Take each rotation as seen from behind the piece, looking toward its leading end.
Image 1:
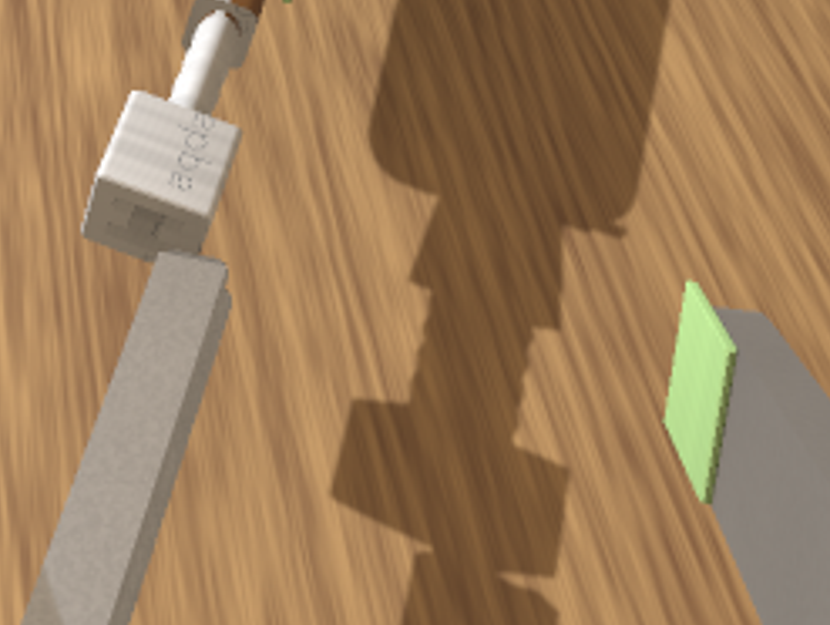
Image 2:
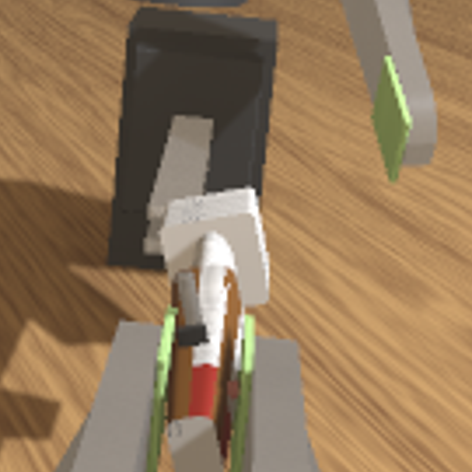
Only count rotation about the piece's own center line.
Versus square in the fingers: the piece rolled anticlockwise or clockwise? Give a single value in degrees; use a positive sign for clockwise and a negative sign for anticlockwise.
-17
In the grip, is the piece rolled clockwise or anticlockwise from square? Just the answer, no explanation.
Anticlockwise
